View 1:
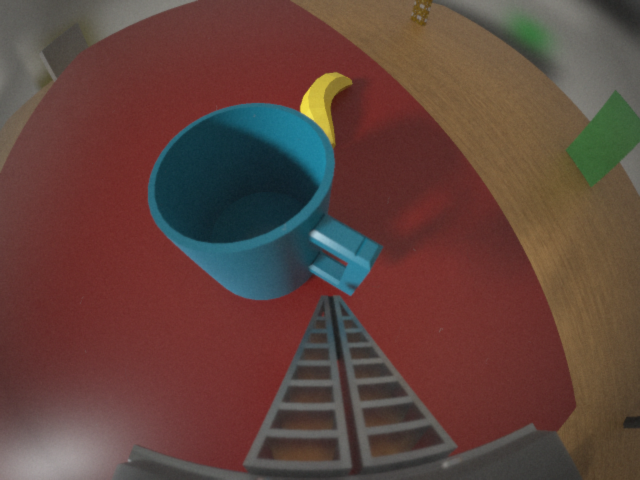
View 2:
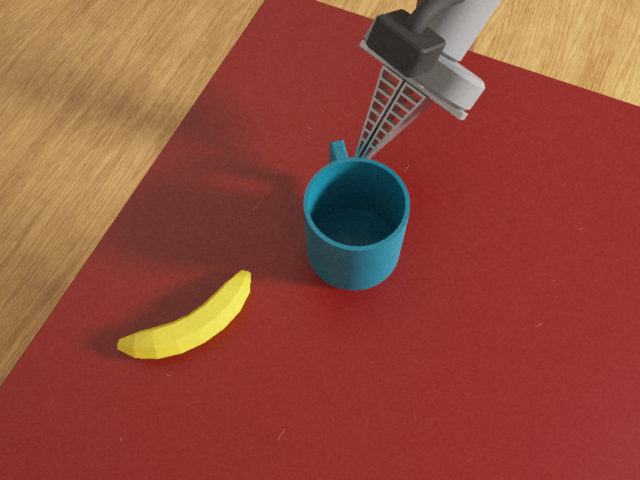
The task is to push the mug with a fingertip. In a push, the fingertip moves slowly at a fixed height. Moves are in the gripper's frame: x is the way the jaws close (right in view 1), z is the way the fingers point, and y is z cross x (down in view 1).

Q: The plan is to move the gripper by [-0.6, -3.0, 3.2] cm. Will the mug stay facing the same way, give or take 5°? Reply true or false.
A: false
